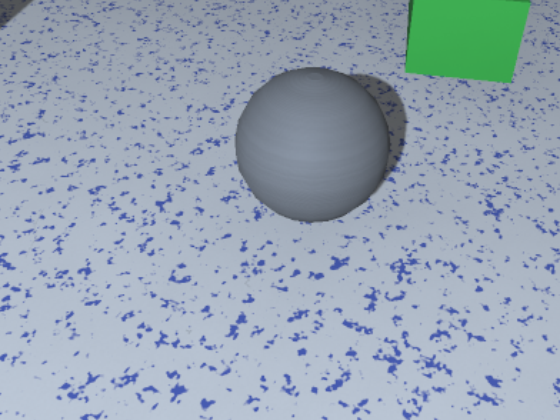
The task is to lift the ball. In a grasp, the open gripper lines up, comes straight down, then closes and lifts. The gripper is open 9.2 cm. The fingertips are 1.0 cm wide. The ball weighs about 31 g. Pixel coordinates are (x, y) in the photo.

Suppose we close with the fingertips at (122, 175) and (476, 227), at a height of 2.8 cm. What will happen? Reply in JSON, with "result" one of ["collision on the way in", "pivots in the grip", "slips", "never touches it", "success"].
{"result": "never touches it"}
